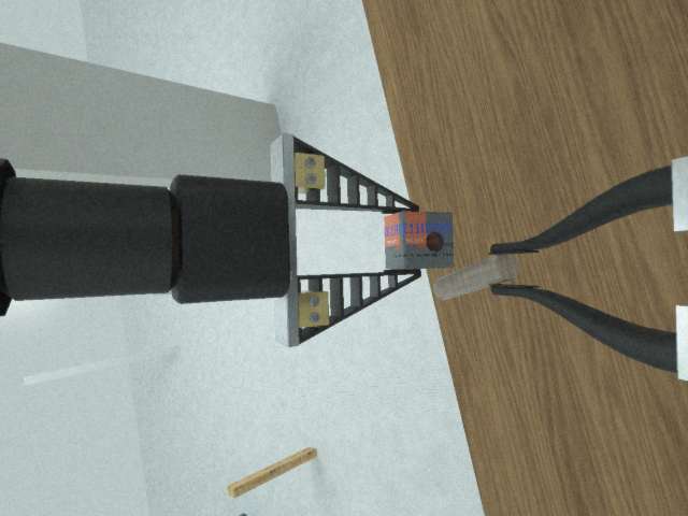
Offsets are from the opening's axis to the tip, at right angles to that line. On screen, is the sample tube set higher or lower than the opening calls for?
lower
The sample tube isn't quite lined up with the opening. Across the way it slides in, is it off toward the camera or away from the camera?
toward
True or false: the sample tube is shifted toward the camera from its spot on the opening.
True
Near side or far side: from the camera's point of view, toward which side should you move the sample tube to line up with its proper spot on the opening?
Far side
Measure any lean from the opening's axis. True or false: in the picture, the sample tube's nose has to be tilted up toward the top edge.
True
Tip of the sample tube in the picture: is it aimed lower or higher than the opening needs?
lower
